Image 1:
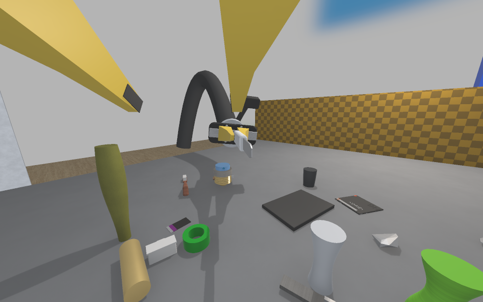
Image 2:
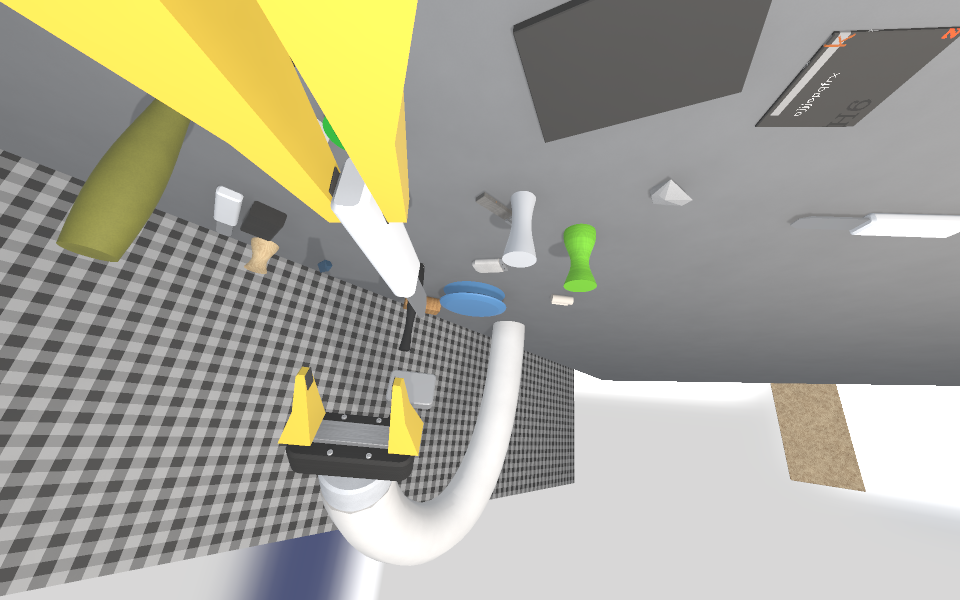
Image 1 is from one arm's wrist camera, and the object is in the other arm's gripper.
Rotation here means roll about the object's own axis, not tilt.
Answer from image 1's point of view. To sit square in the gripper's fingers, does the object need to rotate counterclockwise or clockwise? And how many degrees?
6° clockwise
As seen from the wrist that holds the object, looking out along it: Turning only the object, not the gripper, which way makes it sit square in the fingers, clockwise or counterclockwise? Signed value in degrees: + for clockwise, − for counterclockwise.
-6
